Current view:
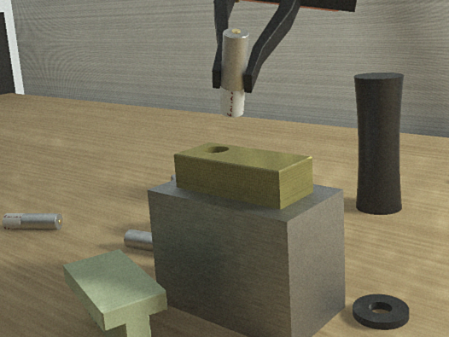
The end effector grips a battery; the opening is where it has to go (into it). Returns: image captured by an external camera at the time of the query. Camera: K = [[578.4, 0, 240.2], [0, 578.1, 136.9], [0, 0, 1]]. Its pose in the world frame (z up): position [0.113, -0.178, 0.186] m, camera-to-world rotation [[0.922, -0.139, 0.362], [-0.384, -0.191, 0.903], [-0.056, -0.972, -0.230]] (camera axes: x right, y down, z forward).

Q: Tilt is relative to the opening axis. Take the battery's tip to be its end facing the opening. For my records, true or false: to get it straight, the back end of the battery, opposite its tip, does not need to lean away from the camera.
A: False

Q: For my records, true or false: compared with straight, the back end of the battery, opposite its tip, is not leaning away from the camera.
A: True

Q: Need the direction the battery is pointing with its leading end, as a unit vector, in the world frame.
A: [0.02, 0.34, -0.94]

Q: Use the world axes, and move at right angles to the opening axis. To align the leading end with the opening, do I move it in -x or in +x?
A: -x

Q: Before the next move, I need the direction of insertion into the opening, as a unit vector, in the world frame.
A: [0.00, 0.00, -1.00]

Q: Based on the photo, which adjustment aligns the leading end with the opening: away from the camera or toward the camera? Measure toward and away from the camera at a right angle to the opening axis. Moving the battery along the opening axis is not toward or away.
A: away

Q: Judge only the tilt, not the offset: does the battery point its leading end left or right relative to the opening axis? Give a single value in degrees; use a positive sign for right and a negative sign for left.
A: -6

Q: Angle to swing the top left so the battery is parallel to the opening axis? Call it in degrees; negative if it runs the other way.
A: +6

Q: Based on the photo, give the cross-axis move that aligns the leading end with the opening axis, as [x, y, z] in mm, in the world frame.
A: [-6.9, 12.4, 0.0]

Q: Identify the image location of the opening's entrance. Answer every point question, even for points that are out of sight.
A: (215, 149)

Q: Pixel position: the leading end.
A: (231, 111)

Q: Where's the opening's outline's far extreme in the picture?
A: (215, 146)

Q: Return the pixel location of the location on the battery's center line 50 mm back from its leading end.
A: (236, 32)

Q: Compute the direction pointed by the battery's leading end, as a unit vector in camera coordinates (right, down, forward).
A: [-0.06, 0.85, 0.53]

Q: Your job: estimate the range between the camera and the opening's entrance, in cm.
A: 35.8 cm

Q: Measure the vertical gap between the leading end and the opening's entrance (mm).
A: 25 mm

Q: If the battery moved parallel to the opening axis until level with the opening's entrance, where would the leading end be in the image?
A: (233, 152)

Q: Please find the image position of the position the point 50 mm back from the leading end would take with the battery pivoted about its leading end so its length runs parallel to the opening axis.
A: (226, 26)
